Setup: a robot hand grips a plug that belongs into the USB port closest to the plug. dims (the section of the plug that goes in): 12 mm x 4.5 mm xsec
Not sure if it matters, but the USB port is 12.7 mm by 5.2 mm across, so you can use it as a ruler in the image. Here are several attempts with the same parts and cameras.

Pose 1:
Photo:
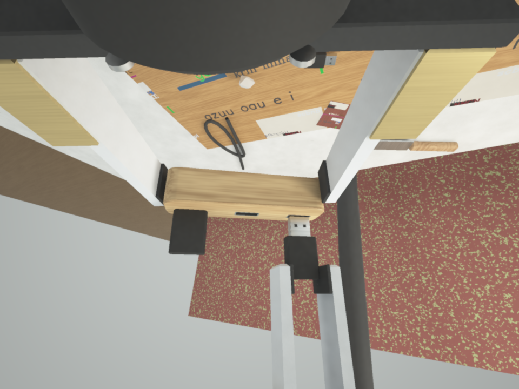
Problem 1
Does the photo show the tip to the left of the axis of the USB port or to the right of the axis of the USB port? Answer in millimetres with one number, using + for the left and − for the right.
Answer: 0

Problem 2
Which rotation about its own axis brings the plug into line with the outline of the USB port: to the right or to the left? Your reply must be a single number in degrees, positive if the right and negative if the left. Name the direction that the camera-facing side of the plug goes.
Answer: 0

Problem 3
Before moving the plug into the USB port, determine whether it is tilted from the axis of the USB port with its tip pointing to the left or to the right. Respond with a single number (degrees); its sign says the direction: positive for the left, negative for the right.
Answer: 0

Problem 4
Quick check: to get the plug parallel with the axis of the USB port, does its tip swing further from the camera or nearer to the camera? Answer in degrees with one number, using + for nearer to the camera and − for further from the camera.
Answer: 0
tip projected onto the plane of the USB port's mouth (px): [298, 216]
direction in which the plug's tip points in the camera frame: [-0.01, -0.93, 0.38]
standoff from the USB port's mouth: 0 mm

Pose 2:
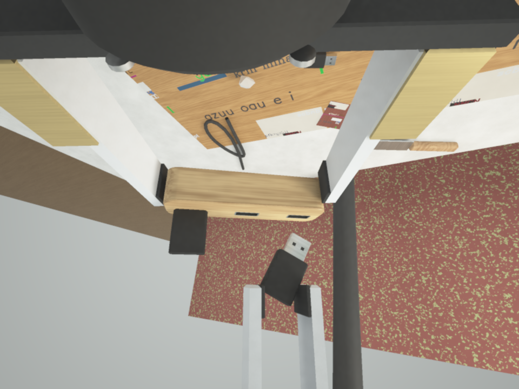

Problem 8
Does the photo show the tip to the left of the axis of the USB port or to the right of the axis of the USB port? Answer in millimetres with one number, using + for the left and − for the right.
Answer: -1

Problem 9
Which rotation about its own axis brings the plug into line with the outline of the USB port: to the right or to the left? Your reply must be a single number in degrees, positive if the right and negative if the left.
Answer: 0

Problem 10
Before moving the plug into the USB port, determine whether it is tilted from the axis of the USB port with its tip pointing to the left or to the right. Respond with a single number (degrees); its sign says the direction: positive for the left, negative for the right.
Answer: -26

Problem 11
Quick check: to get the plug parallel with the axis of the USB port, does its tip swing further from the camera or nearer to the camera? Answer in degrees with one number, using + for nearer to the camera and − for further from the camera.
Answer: +11
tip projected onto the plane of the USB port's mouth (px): [299, 215]
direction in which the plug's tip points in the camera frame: [0.46, -0.78, 0.42]
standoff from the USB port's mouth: 14 mm

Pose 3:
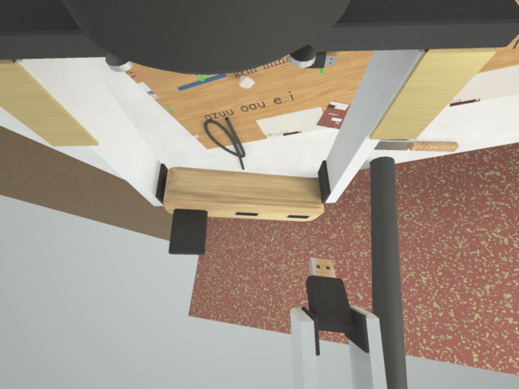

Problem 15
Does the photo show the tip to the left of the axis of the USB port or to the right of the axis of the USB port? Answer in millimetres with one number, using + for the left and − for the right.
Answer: -10

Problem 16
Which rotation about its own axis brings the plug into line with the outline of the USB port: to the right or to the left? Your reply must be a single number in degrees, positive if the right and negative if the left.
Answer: +2

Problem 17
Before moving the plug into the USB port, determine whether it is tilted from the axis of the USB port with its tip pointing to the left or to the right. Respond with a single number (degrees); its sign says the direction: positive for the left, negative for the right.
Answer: +4

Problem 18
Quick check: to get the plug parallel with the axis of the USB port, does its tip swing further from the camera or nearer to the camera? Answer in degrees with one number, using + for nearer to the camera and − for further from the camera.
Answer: +29
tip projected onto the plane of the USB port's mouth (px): [315, 214]
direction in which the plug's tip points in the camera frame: [0.03, -0.63, 0.78]
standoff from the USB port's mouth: 26 mm

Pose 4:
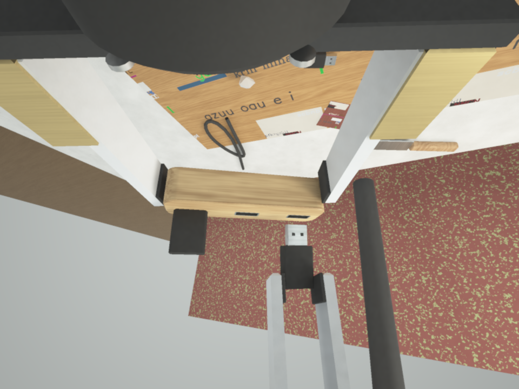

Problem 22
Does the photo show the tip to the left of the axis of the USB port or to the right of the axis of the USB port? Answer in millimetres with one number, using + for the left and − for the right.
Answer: +2

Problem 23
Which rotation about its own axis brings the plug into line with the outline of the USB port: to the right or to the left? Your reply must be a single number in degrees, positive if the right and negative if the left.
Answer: -4

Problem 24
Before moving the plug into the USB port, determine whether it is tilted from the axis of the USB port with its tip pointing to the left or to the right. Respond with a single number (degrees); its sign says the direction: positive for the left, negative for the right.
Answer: -3

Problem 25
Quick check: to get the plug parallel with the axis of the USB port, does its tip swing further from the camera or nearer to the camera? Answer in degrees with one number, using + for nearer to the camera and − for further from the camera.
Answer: -10
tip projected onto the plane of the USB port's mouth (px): [295, 216]
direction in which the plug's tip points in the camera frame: [0.01, -0.98, 0.21]
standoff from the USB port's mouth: 5 mm

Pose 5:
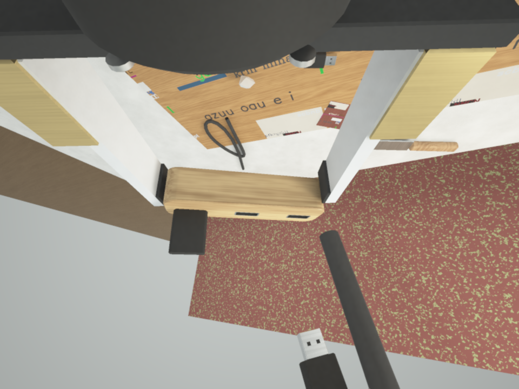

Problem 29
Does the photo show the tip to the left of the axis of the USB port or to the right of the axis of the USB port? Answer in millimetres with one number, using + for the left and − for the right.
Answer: -1

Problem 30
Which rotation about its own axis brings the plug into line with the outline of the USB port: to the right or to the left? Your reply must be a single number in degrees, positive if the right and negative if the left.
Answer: -1

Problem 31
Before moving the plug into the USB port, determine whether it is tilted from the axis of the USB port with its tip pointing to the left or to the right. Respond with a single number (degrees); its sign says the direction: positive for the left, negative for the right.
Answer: +16

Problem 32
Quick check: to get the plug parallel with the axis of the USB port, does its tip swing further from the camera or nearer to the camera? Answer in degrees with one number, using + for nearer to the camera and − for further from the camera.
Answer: +14
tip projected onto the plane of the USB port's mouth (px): [299, 219]
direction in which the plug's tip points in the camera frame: [-0.23, -0.76, 0.61]
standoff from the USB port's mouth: 61 mm

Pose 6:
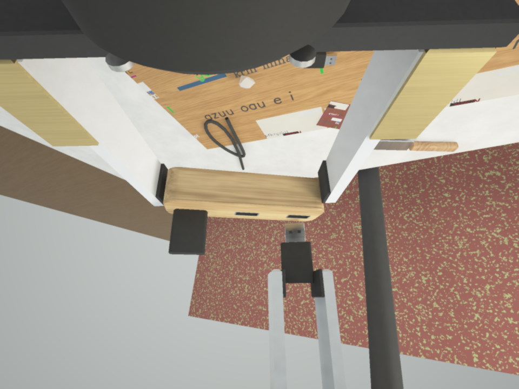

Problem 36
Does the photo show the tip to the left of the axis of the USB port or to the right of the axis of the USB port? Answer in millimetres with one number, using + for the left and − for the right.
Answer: +3

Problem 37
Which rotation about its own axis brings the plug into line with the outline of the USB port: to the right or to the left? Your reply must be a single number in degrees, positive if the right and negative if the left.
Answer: +20

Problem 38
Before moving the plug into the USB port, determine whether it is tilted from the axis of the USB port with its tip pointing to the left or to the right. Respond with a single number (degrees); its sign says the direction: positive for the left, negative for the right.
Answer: 0

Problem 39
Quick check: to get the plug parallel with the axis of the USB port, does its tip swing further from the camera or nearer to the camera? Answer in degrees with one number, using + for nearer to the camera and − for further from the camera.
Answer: -2
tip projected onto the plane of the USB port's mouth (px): [294, 220]
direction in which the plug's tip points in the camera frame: [-0.01, -0.94, 0.34]
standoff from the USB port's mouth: 2 mm
